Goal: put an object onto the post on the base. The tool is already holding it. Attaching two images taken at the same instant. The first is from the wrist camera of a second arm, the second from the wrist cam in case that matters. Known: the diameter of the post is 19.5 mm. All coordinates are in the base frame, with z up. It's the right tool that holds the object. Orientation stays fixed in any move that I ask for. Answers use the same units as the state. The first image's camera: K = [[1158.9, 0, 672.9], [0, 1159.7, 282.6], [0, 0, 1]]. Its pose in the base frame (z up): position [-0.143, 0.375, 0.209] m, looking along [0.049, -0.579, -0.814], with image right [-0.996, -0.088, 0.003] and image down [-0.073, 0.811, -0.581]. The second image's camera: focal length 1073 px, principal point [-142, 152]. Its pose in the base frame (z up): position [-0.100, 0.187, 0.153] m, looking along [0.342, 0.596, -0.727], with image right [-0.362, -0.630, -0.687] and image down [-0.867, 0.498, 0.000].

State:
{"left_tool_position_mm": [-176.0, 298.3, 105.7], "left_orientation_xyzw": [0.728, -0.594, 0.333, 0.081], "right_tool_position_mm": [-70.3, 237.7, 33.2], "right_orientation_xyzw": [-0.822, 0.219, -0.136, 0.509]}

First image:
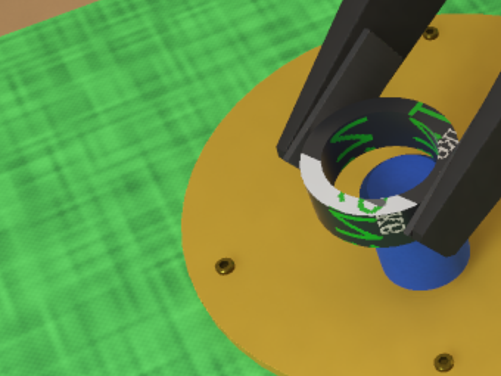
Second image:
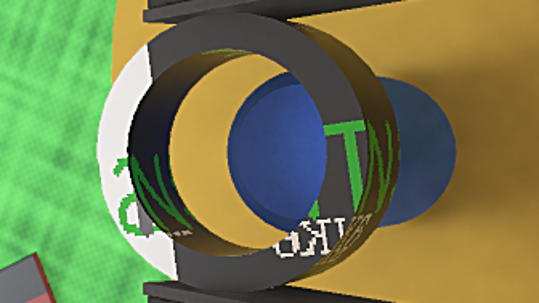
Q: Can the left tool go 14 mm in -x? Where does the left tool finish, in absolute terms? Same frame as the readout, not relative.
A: [-190.0, 298.3, 105.7]
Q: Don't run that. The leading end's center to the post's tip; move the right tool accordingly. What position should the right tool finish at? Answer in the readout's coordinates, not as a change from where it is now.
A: [-72.3, 234.3, 31.0]
